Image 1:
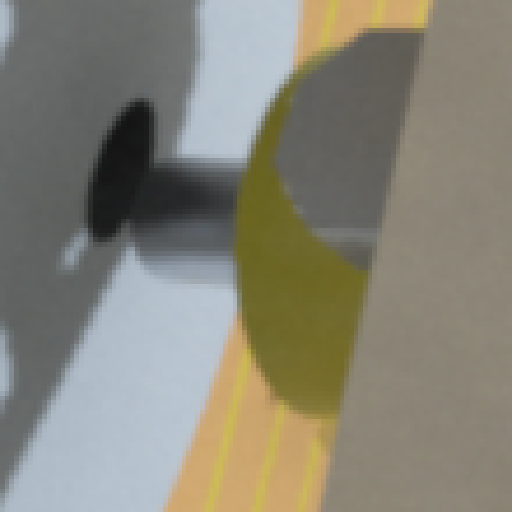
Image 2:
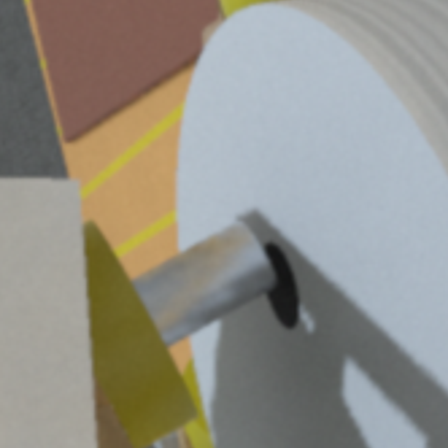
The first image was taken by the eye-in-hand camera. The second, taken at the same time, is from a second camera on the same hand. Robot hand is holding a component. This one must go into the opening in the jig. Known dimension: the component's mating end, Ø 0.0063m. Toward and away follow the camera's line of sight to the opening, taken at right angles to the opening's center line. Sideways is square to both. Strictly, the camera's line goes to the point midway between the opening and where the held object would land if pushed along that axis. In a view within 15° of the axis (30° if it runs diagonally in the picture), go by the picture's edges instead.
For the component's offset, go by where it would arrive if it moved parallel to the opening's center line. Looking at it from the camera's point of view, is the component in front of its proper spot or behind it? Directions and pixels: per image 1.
behind

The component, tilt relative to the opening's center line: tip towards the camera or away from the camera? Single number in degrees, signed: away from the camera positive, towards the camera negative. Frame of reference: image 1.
17.4

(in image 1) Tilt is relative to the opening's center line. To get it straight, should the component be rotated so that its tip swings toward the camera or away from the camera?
Toward the camera

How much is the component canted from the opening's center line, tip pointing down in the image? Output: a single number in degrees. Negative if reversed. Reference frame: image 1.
10.5
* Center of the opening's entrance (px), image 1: [121, 170]
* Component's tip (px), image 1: [167, 217]
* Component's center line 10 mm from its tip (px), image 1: [327, 228]
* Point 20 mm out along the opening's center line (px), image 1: [487, 284]
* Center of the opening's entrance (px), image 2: [280, 285]
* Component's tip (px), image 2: [258, 252]
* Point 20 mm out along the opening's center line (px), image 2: [55, 339]
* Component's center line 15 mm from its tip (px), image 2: [100, 341]
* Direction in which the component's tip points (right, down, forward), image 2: [0.88, -0.46, 0.11]
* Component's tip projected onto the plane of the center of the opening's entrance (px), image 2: [279, 247]
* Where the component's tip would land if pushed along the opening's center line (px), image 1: [134, 207]
